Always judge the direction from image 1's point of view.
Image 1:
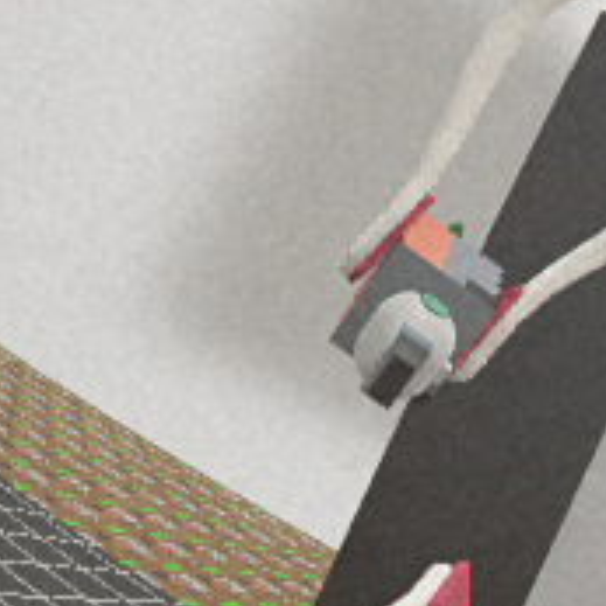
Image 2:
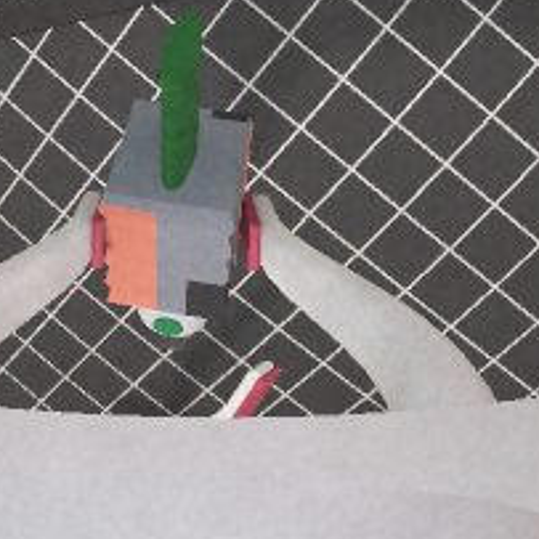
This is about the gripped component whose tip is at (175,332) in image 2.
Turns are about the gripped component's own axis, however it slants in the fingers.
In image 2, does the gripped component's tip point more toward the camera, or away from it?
Away

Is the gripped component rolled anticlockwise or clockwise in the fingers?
Anticlockwise
